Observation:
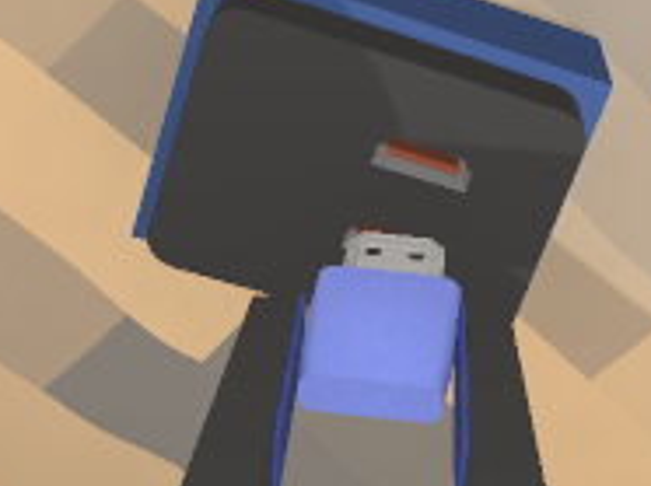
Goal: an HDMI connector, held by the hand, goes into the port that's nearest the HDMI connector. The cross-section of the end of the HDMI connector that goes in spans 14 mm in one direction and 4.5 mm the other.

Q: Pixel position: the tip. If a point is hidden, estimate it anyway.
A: (397, 245)

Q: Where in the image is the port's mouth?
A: (392, 247)

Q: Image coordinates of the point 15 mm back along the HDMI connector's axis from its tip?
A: (384, 319)

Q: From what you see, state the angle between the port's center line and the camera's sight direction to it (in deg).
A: 28.3

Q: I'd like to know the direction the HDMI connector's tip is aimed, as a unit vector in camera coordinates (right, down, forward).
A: [0.04, -0.62, 0.78]

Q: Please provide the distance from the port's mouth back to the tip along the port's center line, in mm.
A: 7

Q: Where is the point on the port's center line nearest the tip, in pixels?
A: (391, 269)

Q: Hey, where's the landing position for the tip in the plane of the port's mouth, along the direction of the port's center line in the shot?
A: (398, 223)

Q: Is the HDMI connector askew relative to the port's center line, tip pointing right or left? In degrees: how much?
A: 4.2° right

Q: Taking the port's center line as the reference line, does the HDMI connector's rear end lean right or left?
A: left

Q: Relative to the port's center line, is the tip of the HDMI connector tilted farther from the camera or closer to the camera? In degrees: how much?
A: 14.3° closer

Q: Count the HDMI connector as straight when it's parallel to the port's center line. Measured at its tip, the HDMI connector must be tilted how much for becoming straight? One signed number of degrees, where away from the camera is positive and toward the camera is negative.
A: +14.3°

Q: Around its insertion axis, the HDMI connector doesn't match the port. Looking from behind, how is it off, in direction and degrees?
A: Counter-clockwise by 13.8°

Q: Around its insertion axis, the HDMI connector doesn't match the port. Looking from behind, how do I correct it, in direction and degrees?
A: Clockwise by 13.8°

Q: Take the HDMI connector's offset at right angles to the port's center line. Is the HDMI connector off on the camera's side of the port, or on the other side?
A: the camera's side

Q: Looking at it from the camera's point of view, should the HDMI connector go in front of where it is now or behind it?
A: behind

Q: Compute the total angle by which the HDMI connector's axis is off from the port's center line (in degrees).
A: 14.9

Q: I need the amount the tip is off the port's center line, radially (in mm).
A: 4
